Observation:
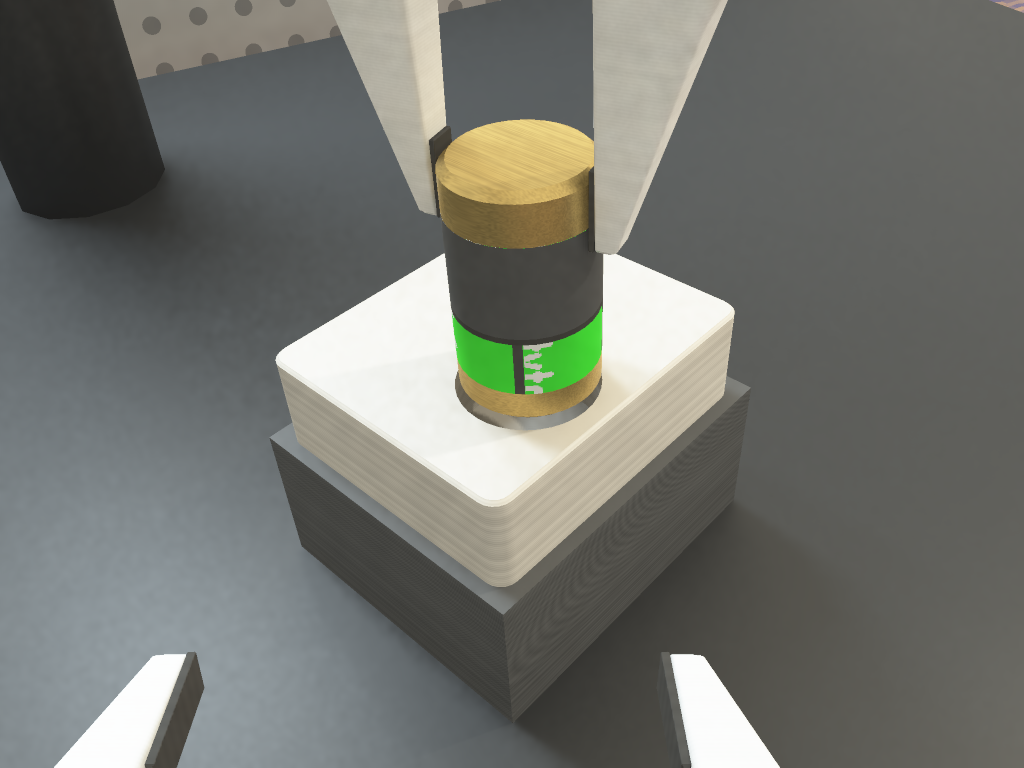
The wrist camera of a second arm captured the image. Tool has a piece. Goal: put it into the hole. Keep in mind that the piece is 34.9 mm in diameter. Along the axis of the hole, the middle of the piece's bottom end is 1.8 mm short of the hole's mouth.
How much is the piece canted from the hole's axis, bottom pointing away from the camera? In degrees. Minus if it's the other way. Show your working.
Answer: If it were straight, the piece would be seen about 50° from end-on
It's seen about 50° from end-on
Its rear end leans 50 - 50 = 0°
Final answer: 0
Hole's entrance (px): (528, 379)
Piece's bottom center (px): (530, 374)
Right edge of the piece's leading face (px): (593, 371)
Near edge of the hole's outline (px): (530, 430)
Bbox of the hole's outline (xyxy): [455, 334, 602, 430]
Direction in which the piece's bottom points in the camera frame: [0.06, 0.76, 0.65]
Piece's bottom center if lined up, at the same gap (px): (527, 374)
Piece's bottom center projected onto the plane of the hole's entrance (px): (530, 380)
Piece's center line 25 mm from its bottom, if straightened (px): (526, 291)
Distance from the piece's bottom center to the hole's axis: 0.7 mm
